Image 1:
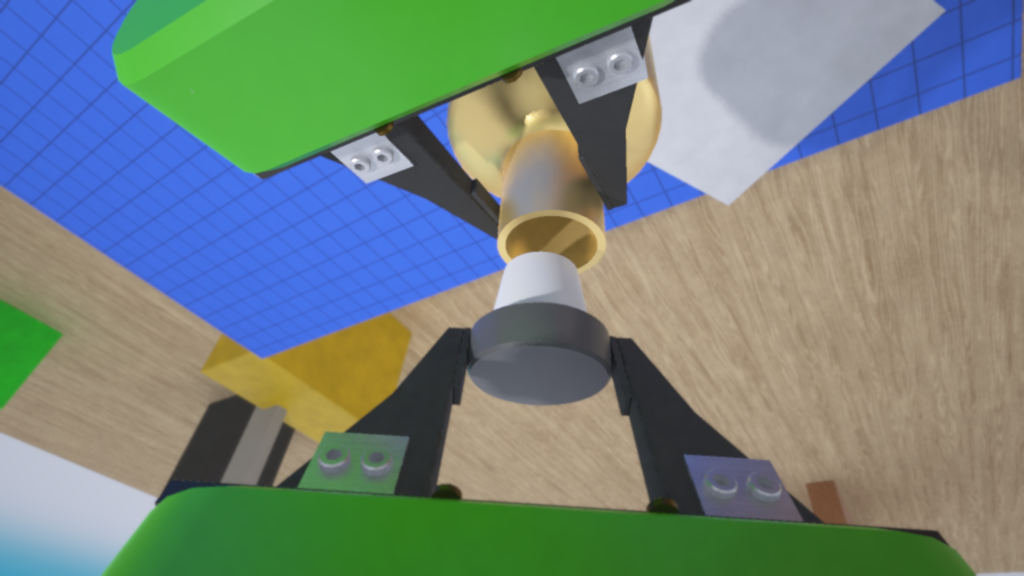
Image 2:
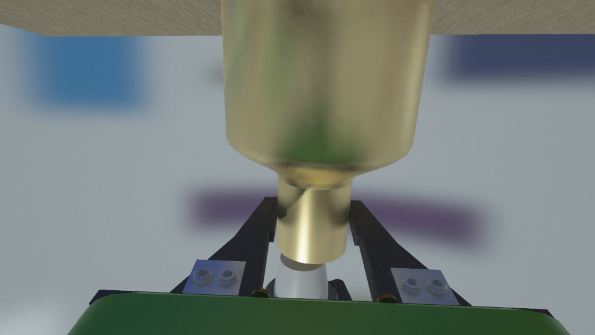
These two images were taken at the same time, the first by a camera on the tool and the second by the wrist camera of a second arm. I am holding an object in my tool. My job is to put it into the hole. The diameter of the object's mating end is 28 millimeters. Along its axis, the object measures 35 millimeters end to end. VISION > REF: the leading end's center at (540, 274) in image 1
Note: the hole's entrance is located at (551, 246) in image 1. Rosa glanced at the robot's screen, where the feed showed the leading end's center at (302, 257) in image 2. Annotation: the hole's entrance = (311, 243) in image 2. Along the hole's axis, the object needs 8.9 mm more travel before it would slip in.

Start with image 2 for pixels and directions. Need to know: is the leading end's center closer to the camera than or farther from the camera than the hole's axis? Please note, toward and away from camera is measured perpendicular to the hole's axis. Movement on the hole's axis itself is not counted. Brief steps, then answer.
Image 2: leading end at (302, 257), hole at (311, 243)
Image 1: leading end at (540, 274), hole at (551, 246)
Let g be the gap along the axis, d the offset away from image 2's camera, and s the offset to the right in image 2
s ≈ -3.8 mm
In image 2 it looks 7.2 mm out along the axis: 0.85 g - 0.52 d - 0.01 s = 7.2
In image 1 it looks 8.5 mm out along the axis: 0.78 g + 0.56 d - 0.28 s = 8.5
Solving: g = 8.9 mm, d = 0.8 mm
Answer: Farther
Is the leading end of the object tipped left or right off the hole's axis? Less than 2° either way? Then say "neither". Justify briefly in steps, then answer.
Leading end at (302, 257)
20 mm back along its center line: (301, 290)
If it were straight, that would be at (300, 290)
The difference has a component of 0.1 px right
At about 1.92 px/mm, that's 0.1 / 1.92 = 0.1 mm
Its tail end leans asin(0.1 / 20) = 0° that way
Answer: neither
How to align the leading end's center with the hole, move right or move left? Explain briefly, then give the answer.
Leading end at (302, 257), hole at (311, 243)
Gap along the axis ≈ 8.9 mm
Pushed straight in, it lands at (303, 241)
Its miss has a component of 7.8 px left
Scale that way ≈ 2.04 px/mm
Offset = 7.8 / 2.04 = 3.8 mm
Answer: Right
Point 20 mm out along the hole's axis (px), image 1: (550, 300)
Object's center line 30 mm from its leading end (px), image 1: (539, 362)
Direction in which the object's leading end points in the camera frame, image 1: [0.06, -0.83, 0.56]
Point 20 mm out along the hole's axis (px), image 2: (309, 277)
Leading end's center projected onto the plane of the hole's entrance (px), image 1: (541, 251)
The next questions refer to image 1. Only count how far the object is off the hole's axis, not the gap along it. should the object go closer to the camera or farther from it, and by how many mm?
closer to the camera, 2.5 mm
